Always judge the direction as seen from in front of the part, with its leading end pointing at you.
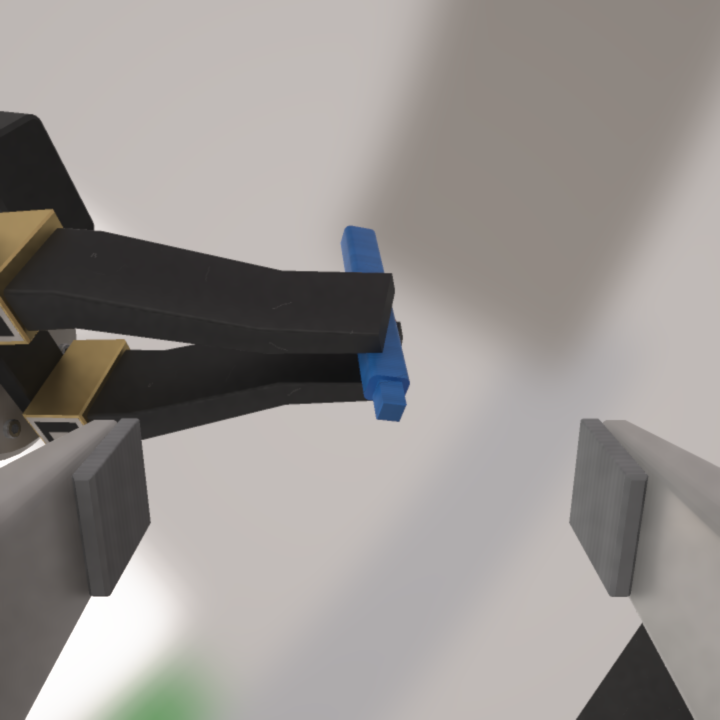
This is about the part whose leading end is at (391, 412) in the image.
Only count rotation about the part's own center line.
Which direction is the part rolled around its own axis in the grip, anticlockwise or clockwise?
clockwise
